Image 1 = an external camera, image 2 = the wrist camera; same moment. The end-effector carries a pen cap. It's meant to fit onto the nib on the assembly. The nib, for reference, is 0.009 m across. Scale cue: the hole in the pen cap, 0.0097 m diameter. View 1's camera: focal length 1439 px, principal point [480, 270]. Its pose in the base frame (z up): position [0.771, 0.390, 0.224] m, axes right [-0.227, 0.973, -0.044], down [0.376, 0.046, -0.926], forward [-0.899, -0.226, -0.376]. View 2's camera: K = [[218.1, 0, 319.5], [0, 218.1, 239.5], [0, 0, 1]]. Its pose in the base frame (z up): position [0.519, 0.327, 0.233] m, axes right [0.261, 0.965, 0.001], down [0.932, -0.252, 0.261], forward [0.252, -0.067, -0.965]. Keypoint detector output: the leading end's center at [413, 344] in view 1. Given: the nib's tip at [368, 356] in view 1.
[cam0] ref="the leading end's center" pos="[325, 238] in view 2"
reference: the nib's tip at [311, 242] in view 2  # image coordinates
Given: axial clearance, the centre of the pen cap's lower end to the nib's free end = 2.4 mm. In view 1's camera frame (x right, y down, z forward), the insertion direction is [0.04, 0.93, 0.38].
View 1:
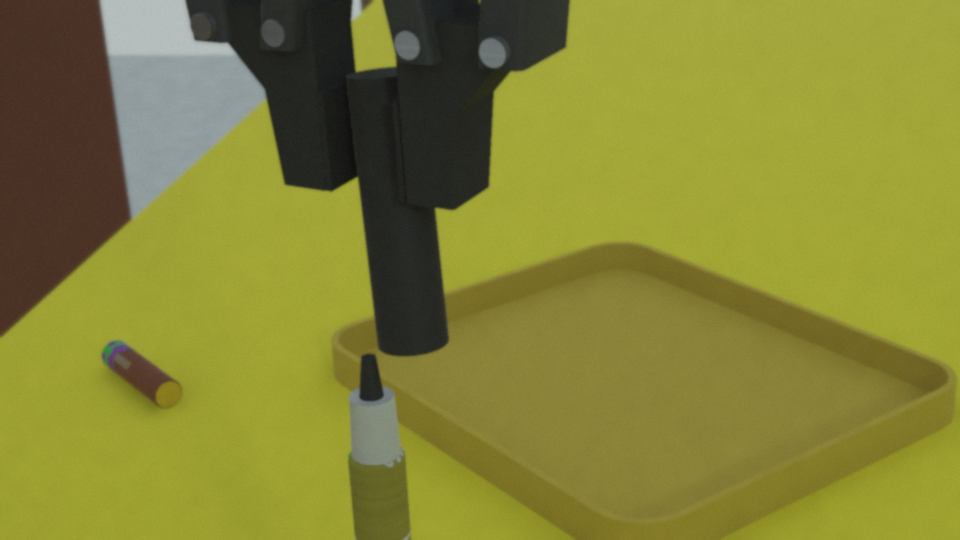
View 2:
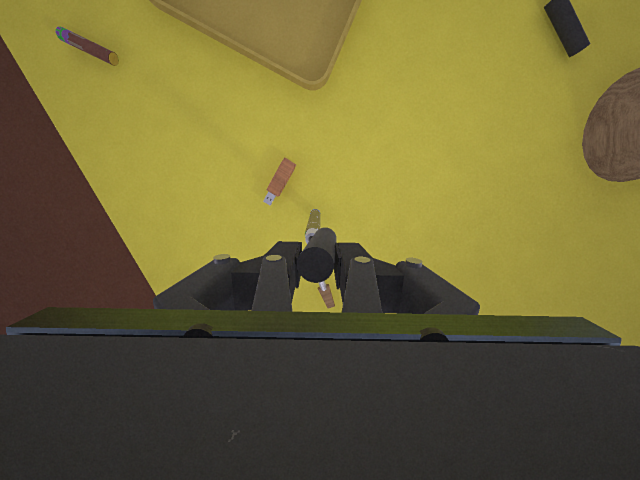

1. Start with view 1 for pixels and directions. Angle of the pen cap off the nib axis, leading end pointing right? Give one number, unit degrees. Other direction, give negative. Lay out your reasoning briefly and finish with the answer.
Leading end at [413, 344]
30 mm back along its center line: [395, 179]
If it were straight, that would be at [402, 184]
The difference has a component of 7.0 px left
At about 5.88 px/mm, that's 7.0 / 5.88 = 1.2 mm
Its back end leans asin(1.2 / 30) = 2° that way, so its leading end points right
=> 2

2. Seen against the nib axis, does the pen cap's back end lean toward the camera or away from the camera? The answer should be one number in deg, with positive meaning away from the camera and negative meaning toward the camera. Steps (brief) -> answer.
If it were straight, the pen cap would be seen about 65° from end-on
It's seen about 71° from end-on
Its back end leans 71 - 65 = 6° away from the camera, so its leading end points toward the camera
=> 6

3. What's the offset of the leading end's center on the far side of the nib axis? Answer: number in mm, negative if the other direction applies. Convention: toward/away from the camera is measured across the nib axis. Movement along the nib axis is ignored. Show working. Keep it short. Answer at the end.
View 1: leading end at [413, 344], nib at [368, 356]
View 2: leading end at [325, 238], nib at [311, 242]
Let g be the gap along the axis, d the offset away from view 1's camera, and s the offset to the right in view 1
s ≈ 8.2 mm
In view 1 it looks 1.4 mm out along the axis: 0.9 g + 0.43 d - 0.01 s = 1.4
In view 2 it looks -3.4 mm out along the axis: 0.28 g - 0.72 d - 0.63 s = -3.4
Solving: g = 2.4 mm, d = -1.5 mm
=> -1.5

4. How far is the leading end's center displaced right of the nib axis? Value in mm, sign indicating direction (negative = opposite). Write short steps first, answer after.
Leading end at [413, 344], nib at [368, 356]
Gap along the axis ≈ 2.4 mm
Pushed straight on, it lands at [414, 357]
Its miss has a component of 46.0 px right
Scale that way ≈ 5.63 px/mm
Offset = 46.0 / 5.63 = 8.2 mm
=> 8.2
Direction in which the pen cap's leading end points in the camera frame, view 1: [0.09, 0.96, 0.27]
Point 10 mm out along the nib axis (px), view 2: [310, 248]
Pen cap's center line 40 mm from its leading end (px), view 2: [317, 258]
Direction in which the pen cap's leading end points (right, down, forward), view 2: [0.09, -0.19, 0.98]
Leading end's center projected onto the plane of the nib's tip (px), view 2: [325, 237]

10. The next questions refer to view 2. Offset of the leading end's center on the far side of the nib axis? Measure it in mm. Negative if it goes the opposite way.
-3.4
